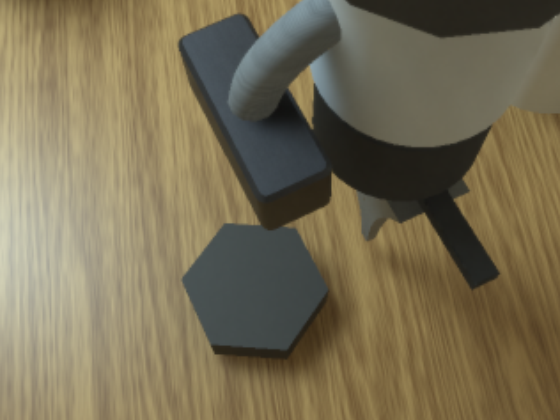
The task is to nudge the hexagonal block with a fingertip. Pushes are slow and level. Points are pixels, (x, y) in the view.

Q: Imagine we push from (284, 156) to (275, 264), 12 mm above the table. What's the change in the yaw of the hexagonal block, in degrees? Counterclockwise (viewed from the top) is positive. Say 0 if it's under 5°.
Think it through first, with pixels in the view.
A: In the view, it goes mostly down.
The center of mass is at (255, 290).
The push's line passes right of the center of mass.
Pushing down, right of the center of mass, turns it clockwise.
Answer: -10
